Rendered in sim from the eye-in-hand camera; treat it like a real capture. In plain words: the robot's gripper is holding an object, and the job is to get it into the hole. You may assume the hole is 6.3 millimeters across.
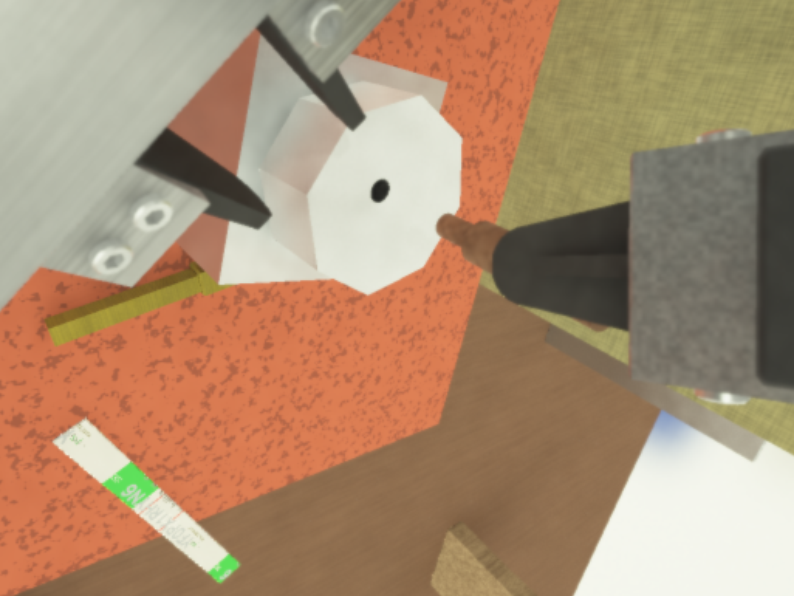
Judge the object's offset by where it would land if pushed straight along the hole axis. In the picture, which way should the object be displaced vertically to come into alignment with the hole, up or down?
Up
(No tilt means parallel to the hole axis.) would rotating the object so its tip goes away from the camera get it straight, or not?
no
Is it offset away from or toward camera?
Toward
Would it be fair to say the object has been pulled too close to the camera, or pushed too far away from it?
pulled
